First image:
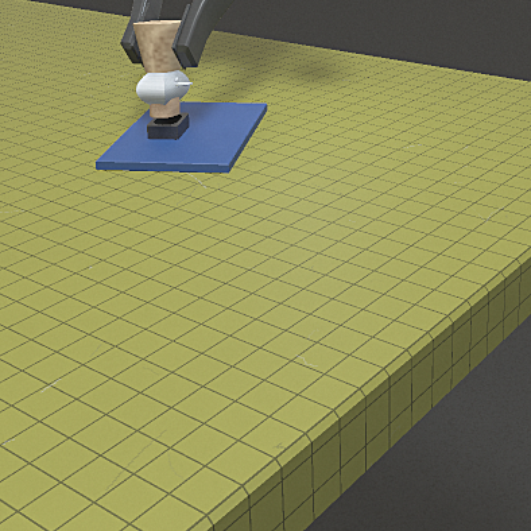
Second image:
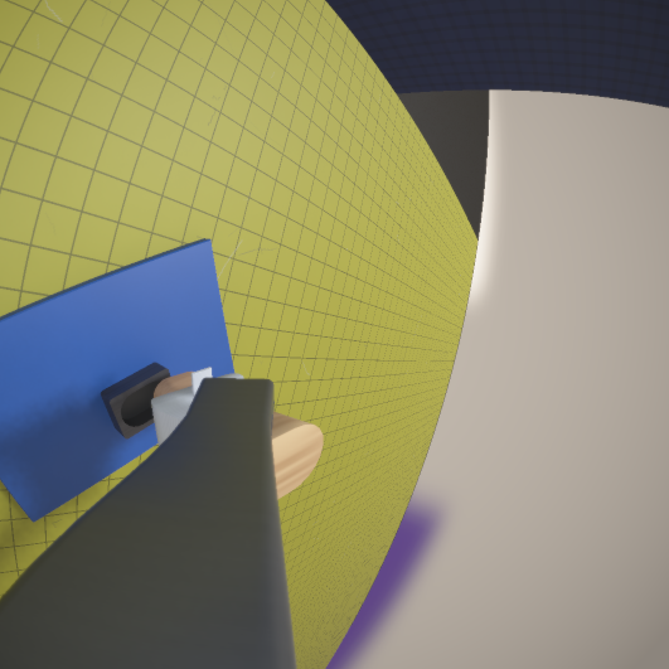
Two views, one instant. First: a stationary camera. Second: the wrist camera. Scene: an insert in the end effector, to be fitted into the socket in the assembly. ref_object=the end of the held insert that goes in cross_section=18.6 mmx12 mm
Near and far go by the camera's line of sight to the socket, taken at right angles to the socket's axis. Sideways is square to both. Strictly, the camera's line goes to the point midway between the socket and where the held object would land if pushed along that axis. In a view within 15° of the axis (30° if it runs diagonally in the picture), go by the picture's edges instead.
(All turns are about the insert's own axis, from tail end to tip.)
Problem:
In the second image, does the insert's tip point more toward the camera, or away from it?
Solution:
Away

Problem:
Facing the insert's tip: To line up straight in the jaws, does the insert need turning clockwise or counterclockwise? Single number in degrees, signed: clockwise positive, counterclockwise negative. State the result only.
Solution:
0
